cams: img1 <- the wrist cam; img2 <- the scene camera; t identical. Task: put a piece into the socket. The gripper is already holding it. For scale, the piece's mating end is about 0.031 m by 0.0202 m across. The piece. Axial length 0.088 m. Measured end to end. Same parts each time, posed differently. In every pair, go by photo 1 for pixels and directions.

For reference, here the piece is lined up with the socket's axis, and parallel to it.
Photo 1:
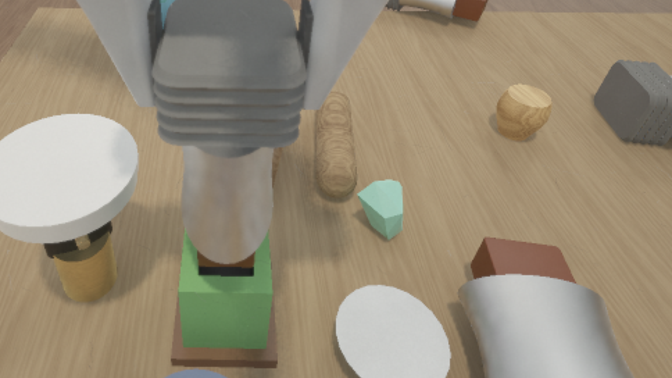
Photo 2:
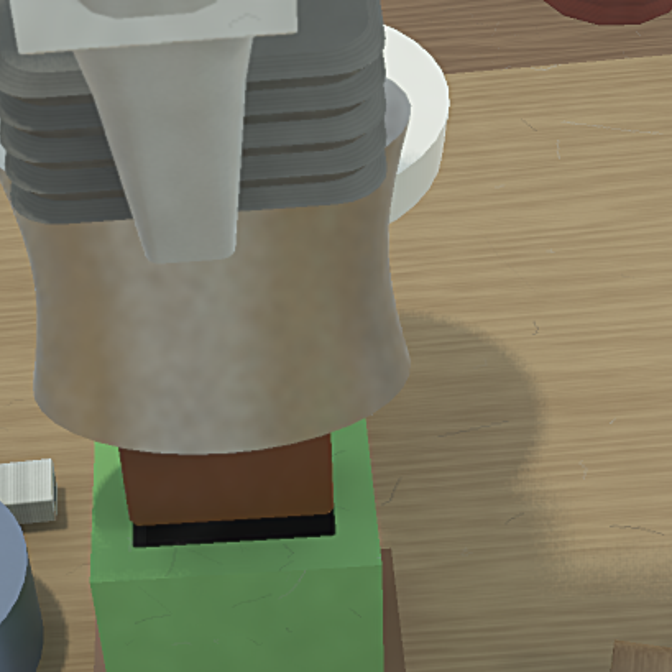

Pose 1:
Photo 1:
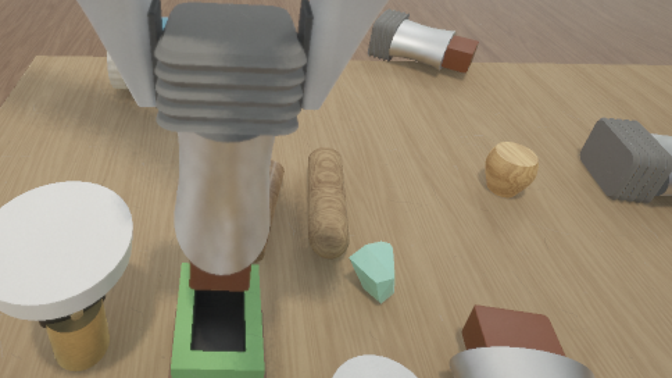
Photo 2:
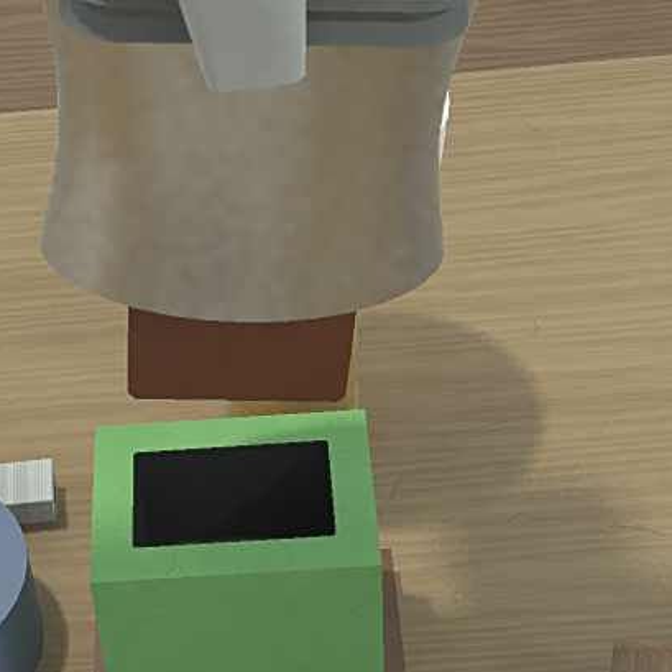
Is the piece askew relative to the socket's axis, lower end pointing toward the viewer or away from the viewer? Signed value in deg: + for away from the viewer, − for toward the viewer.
-6
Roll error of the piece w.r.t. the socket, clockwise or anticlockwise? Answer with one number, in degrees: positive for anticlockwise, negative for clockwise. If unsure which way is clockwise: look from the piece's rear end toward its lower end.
0
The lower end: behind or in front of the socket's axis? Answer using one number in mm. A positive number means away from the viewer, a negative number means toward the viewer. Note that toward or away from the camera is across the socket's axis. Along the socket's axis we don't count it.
2.3

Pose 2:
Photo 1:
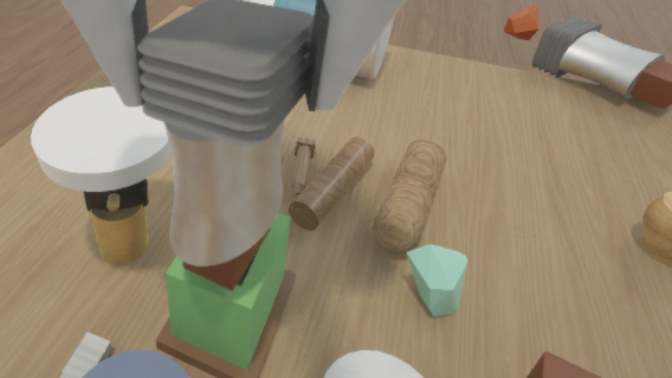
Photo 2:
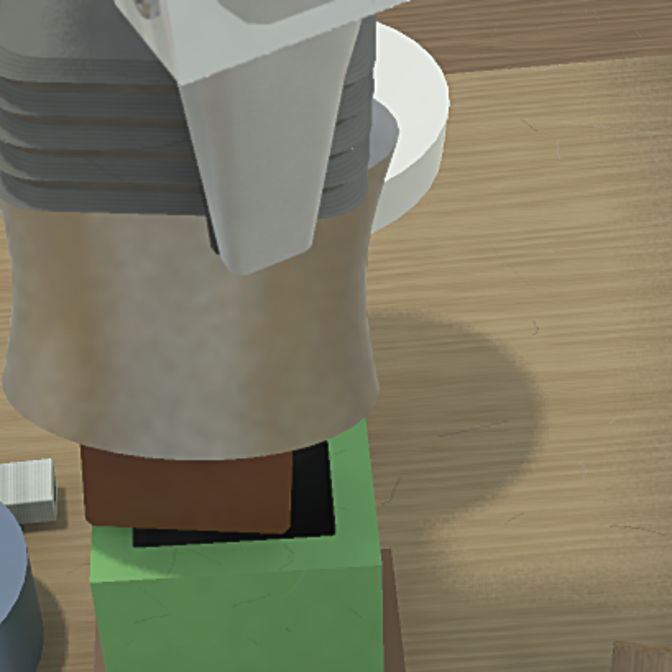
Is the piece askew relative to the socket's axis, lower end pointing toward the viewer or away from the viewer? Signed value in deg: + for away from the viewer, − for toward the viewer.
-4
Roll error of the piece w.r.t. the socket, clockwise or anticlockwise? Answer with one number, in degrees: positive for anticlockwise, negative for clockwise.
-4
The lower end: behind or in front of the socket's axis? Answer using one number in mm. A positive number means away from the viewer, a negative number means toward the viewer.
-6.1

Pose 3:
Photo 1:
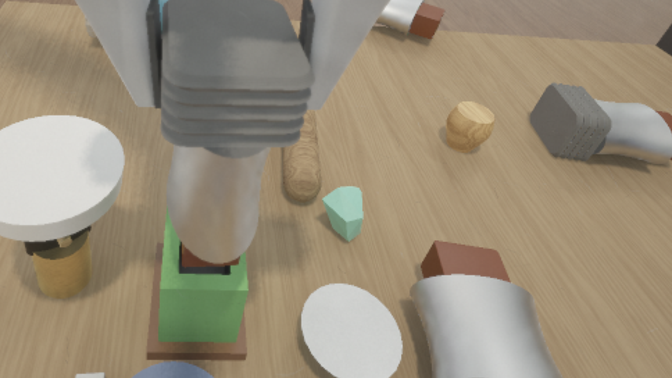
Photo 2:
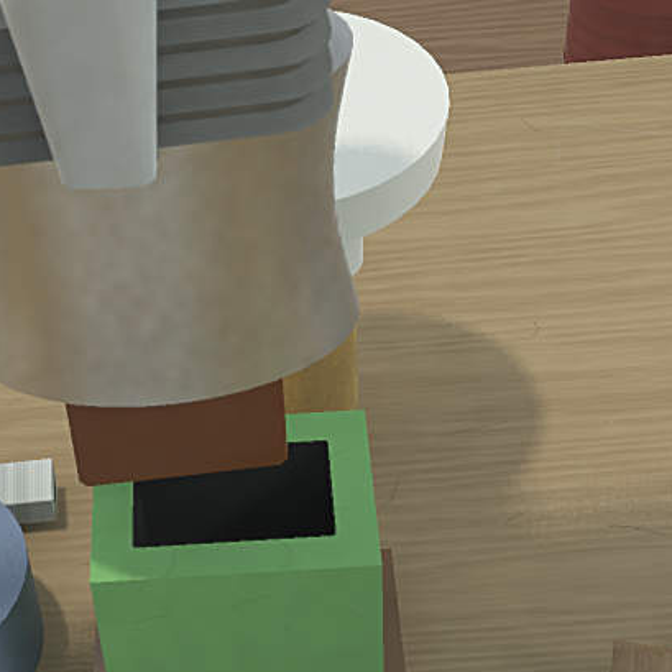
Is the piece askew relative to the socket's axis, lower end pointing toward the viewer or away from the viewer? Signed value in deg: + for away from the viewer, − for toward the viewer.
0
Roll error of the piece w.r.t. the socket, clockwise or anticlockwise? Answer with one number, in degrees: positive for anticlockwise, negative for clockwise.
4
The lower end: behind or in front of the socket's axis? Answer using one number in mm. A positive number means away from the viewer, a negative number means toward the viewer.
-7.0
